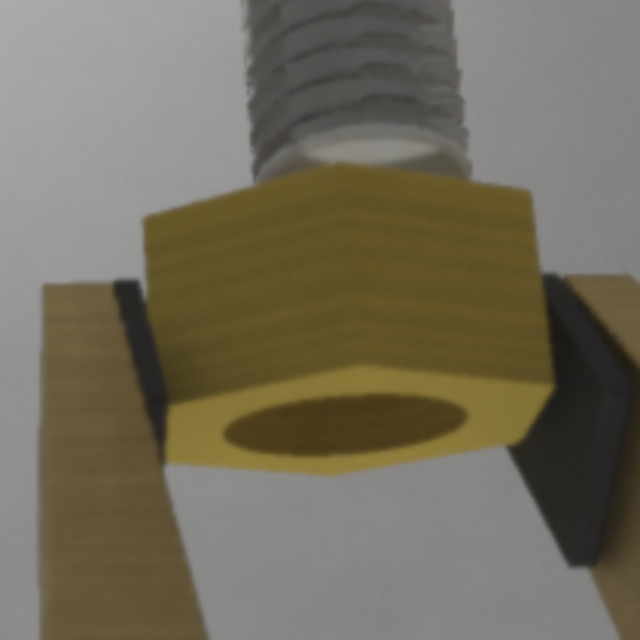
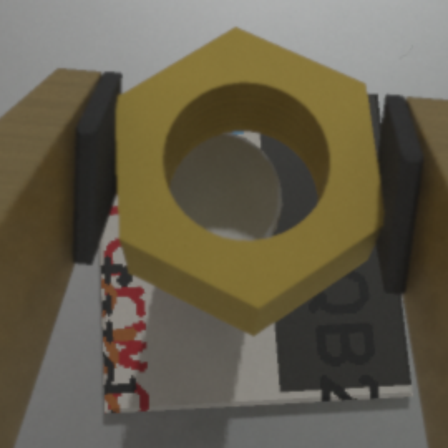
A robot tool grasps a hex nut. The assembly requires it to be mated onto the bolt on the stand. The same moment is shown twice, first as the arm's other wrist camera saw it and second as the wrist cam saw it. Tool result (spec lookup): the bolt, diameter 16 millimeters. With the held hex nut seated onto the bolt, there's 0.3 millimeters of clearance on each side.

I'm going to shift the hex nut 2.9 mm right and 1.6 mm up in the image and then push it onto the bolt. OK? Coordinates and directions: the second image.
Not yet. That move goes the wrong way. Swing the hex nut's back end 8 degrees down in the image, pivoting on its leading end. Shift the hex nut 2.9 mm left and 1.6 mm up in the image. Then push it straight on.

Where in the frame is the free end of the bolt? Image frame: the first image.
x=362, y=191

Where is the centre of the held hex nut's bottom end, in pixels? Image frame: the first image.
x=328, y=239

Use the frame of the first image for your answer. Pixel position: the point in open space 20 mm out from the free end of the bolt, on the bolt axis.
x=387, y=450

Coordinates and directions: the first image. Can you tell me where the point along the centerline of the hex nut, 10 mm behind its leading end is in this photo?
x=340, y=376

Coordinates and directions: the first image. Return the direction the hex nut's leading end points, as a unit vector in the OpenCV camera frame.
[-0.03, -0.96, 0.27]

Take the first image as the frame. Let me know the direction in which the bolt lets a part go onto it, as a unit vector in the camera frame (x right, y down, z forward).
[-0.01, -0.92, 0.40]

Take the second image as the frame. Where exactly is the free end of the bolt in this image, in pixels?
x=215, y=194

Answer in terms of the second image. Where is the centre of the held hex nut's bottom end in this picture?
x=242, y=201

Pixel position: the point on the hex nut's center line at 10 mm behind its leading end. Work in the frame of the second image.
x=245, y=170

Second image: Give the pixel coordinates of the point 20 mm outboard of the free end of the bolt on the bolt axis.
x=219, y=156

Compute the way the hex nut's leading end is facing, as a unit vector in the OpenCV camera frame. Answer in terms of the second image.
[0.03, 0.44, 0.90]

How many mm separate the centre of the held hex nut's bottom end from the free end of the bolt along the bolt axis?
4.7 mm

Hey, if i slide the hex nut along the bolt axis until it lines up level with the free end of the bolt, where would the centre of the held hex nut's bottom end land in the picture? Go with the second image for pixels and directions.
x=241, y=208

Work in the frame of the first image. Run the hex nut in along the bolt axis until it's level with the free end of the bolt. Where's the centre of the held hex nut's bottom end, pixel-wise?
x=323, y=181
